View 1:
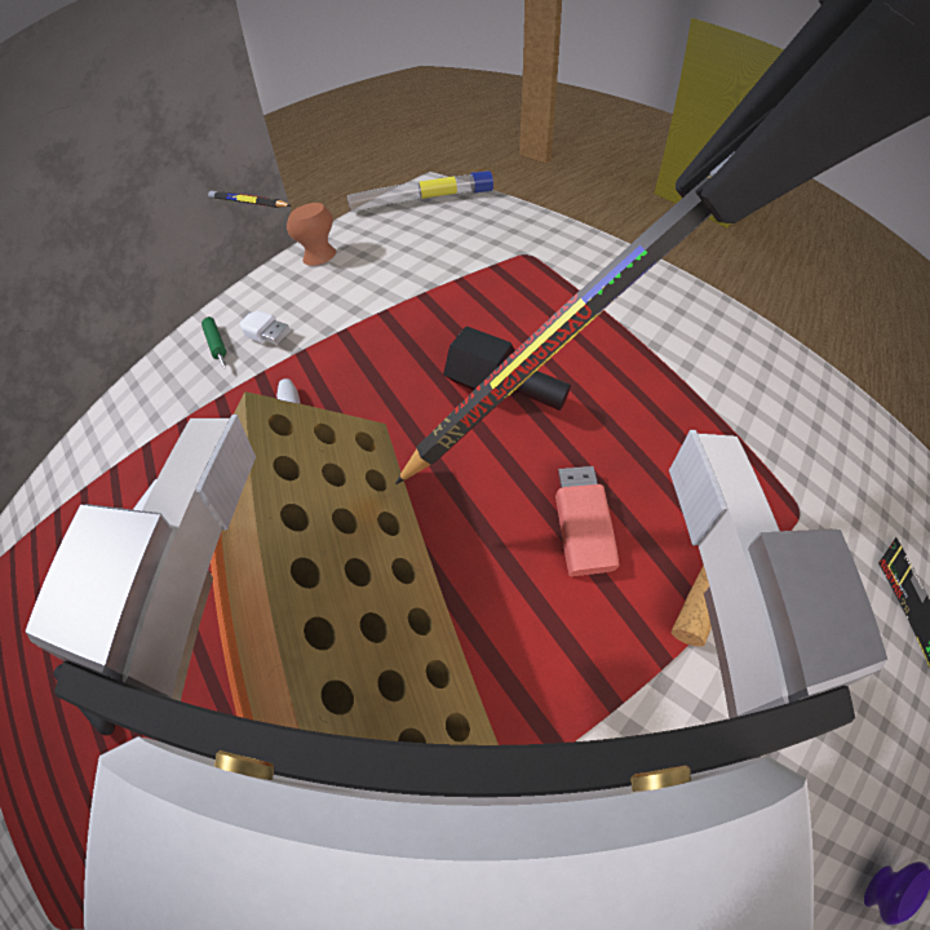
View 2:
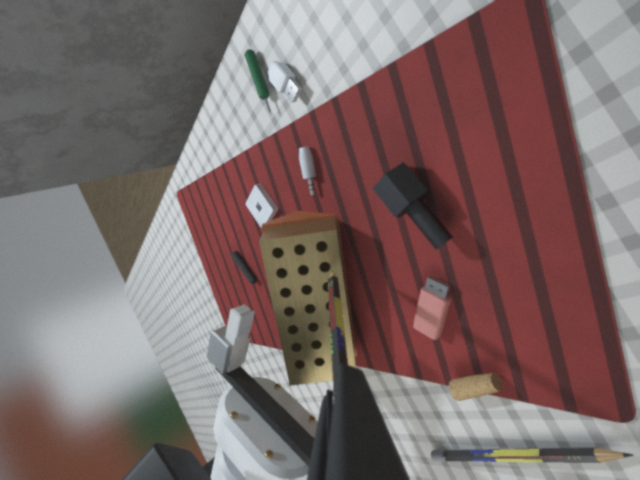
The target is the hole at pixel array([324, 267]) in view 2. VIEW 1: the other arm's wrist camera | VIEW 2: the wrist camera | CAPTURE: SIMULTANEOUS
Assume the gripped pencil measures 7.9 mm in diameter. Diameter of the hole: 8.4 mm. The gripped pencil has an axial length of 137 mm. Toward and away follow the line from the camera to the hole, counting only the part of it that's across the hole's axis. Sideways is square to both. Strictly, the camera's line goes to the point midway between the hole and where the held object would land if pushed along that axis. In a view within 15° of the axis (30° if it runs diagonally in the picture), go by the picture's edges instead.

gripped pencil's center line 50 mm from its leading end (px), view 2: (335, 305)
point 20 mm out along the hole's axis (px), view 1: (413, 443)
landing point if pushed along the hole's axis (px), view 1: (390, 488)
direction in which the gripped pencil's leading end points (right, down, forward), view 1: [-0.65, 0.56, 0.52]
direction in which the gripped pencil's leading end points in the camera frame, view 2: [0.00, -0.31, 0.95]
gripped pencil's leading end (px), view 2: (332, 271)
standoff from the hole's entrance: 3.1 mm
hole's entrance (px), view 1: (376, 480)

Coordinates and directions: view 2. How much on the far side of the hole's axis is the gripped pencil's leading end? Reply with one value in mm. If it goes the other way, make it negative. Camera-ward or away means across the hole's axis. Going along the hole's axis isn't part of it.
2.1

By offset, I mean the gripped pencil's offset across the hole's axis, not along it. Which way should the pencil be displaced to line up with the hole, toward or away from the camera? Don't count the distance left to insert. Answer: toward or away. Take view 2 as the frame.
toward

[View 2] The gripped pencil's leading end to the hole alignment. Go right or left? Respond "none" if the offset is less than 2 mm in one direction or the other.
left

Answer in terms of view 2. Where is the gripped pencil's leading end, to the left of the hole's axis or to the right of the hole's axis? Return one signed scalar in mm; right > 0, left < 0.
5.1
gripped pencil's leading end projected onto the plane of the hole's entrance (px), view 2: (332, 269)
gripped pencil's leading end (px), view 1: (396, 483)
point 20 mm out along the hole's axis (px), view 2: (325, 278)

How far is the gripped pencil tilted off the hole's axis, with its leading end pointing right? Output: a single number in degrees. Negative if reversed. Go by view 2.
0
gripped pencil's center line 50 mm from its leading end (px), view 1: (505, 379)
